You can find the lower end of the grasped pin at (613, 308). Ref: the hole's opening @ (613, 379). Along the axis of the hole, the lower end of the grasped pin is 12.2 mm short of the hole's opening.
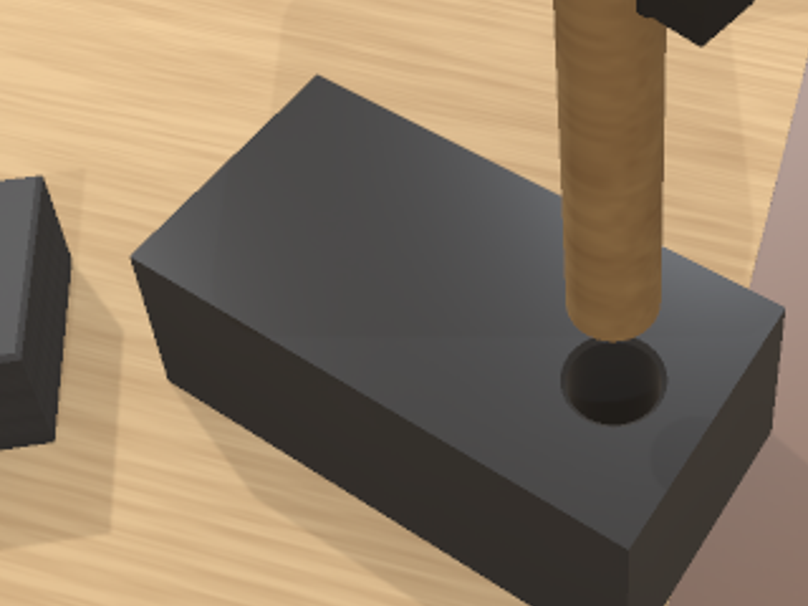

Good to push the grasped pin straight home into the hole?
Yes. It's lined up and straight, so slide it straight in.
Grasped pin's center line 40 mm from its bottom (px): (610, 13)
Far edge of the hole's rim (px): (613, 338)
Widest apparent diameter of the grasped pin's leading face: 68 px
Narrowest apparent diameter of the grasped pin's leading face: 57 px
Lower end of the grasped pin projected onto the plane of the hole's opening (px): (613, 380)
